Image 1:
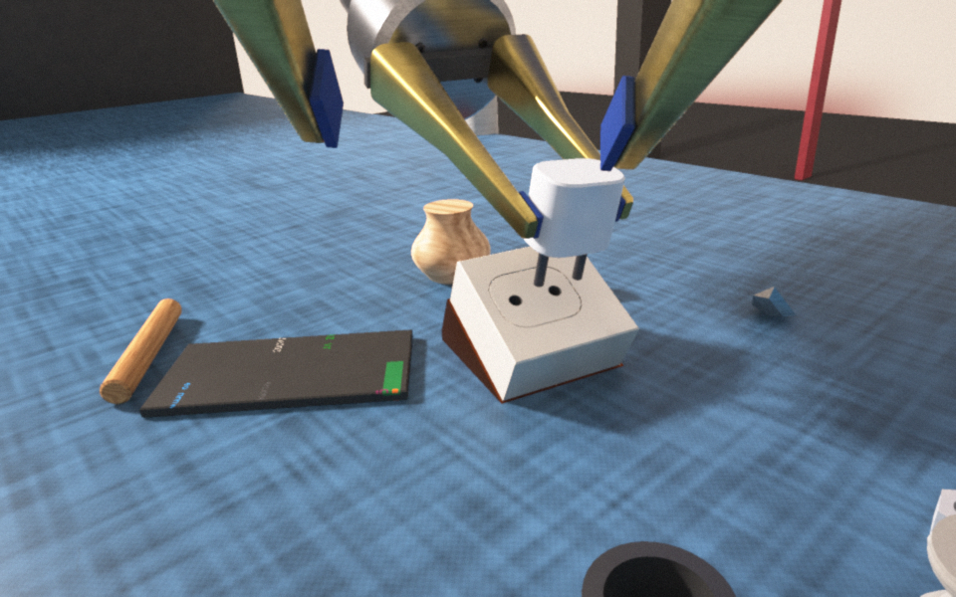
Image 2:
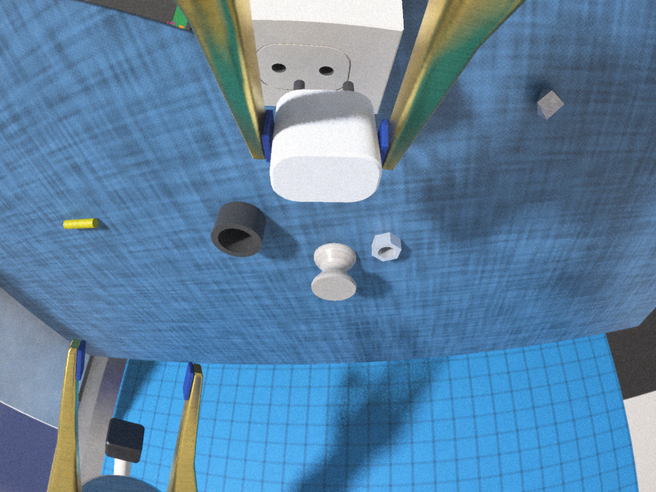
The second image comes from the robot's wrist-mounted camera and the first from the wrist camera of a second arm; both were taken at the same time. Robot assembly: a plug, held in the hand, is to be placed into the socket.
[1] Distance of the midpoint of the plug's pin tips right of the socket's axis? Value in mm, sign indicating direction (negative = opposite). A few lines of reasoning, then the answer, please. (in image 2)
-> Tip at (323, 83), socket at (302, 69)
Gap along the axis ≈ 6.3 mm
Pushed straight in, it lands at (325, 71)
Its miss has a component of 22.6 px right
Scale that way ≈ 2.52 px/mm
Offset = 22.6 / 2.52 = 9.0 mm
So: 9.0
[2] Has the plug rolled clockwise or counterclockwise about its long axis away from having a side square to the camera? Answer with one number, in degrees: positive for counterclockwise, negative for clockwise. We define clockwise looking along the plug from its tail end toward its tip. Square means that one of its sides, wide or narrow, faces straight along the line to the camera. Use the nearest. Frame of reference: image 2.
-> -3
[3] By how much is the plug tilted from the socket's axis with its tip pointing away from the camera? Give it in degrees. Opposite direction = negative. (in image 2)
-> 16
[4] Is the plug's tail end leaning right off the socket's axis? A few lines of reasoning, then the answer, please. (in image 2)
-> Tip at (323, 83)
30 mm back along its center line: (324, 136)
If it were straight, that would be at (317, 150)
The difference has a component of 5.1 px right
At about 2.89 px/mm, that's 5.1 / 2.89 = 1.8 mm
Its tail end leans asin(1.8 / 30) = 3° that way, so its tip points left
So: Yes
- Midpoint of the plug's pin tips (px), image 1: (557, 281)
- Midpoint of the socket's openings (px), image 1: (535, 295)
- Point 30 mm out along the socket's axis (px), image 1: (552, 244)
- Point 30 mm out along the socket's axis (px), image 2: (294, 132)
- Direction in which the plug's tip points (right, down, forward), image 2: [-0.02, -0.88, 0.47]
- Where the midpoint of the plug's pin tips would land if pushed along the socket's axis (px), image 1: (554, 291)
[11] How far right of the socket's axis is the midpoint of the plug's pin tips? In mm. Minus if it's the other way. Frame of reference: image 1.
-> 7.0
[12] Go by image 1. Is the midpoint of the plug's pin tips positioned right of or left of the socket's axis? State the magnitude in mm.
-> 7.0 mm right
